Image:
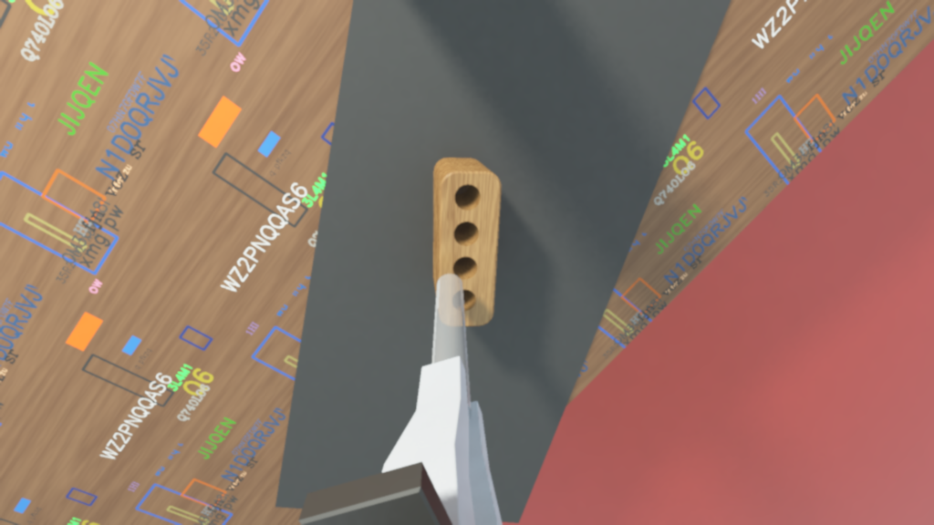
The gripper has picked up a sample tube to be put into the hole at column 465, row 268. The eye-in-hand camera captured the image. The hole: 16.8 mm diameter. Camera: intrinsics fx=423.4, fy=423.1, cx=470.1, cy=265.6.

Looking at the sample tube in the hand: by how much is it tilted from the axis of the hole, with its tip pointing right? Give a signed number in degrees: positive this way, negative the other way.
6
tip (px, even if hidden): [449, 284]
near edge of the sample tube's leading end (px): [446, 274]
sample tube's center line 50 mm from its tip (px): [449, 325]
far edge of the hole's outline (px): [468, 279]
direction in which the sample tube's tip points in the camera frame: [-0.05, -0.38, 0.92]
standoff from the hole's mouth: 19.5 mm
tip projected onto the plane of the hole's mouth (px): [447, 273]
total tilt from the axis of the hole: 6°
